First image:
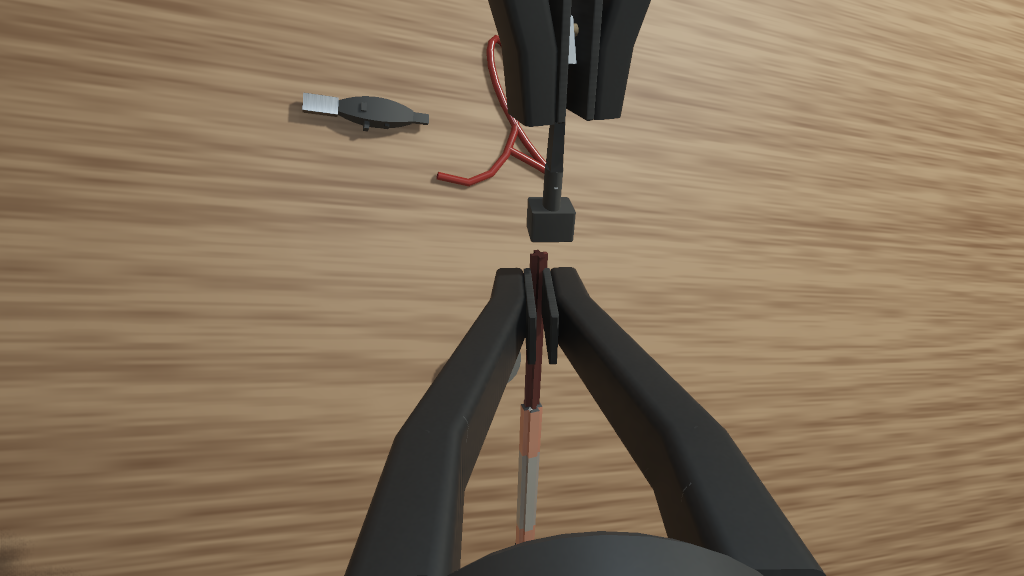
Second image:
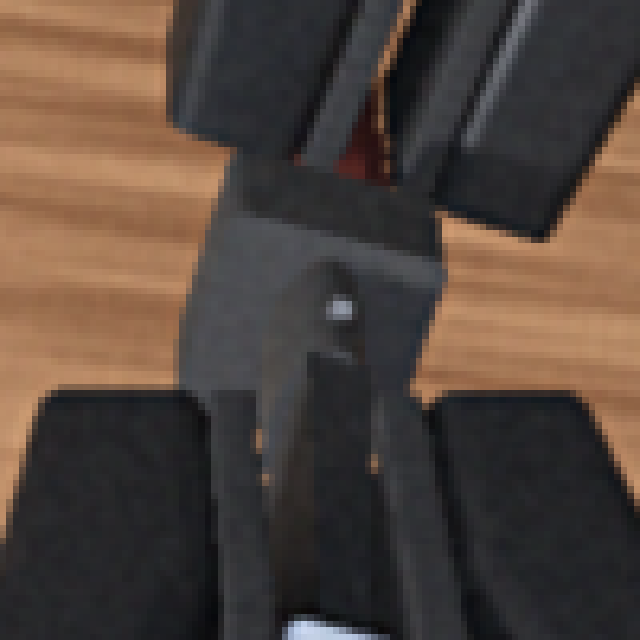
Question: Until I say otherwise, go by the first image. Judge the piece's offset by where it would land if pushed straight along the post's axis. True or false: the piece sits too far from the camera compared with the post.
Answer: True
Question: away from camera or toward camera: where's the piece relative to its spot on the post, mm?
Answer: away from camera, 1 mm
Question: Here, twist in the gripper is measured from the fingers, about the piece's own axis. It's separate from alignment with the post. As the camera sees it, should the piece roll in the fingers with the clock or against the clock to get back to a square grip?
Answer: against the clock
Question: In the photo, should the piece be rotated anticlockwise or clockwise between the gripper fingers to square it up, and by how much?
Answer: It should be rotated 14.0° anticlockwise between the fingers.
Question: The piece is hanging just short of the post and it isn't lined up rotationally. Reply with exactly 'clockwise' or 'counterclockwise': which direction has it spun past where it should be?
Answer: clockwise
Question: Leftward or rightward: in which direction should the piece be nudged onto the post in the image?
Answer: Leftward
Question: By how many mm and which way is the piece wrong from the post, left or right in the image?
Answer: 3 mm right
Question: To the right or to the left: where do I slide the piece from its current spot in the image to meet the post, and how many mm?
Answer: To the left, 3 mm
